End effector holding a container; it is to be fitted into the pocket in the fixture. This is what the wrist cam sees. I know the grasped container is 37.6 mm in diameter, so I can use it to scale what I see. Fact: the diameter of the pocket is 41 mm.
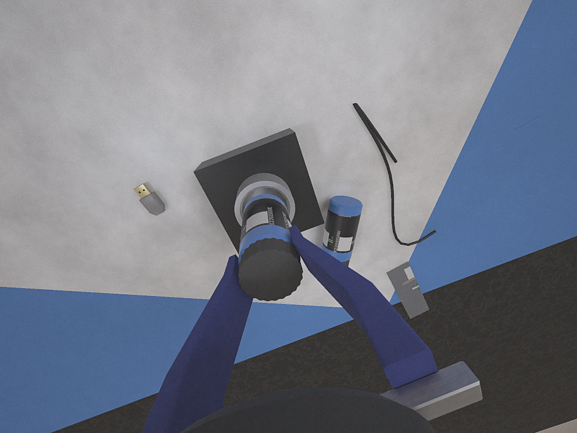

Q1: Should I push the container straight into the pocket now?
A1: Yes. It's lined up and straight, so guide it straight in.

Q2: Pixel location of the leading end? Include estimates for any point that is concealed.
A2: [265, 213]

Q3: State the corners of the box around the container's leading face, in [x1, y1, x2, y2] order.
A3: [245, 195, 284, 231]

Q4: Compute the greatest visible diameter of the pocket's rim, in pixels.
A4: 46

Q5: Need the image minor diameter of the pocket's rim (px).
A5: 42

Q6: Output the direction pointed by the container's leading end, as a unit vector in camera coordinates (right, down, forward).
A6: [-0.12, -0.42, 0.90]

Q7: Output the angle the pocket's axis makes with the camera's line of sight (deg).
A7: 24

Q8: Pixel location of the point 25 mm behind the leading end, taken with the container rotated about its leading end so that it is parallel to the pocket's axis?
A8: [266, 227]

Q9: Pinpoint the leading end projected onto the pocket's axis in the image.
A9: [265, 214]
